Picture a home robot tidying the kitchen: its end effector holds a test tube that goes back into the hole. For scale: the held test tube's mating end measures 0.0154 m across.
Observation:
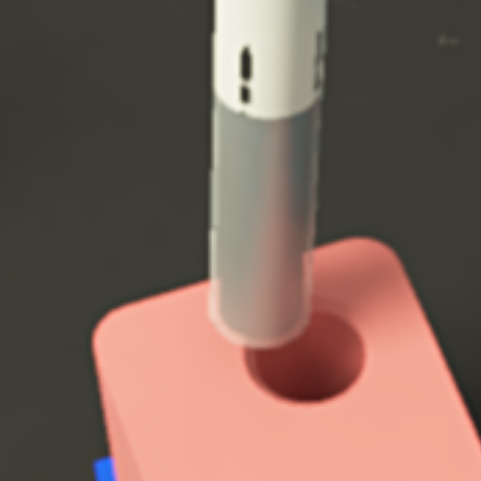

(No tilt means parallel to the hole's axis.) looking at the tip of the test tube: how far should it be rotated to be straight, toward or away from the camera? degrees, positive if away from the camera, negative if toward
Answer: +11°
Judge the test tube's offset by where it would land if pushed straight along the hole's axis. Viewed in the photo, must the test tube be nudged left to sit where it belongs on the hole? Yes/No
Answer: No
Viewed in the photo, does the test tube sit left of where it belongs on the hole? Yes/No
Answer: Yes
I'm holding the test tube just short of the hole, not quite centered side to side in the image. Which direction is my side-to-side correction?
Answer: Rightward.
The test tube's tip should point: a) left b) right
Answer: b
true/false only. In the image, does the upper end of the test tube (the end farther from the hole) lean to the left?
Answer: false
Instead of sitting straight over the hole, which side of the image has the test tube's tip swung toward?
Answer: Left
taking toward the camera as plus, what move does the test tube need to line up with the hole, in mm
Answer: +4.3 mm
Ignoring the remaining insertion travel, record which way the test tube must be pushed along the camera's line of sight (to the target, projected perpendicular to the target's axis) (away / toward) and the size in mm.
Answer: Toward, 4.3 mm
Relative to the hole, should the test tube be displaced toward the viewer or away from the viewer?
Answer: Toward the viewer
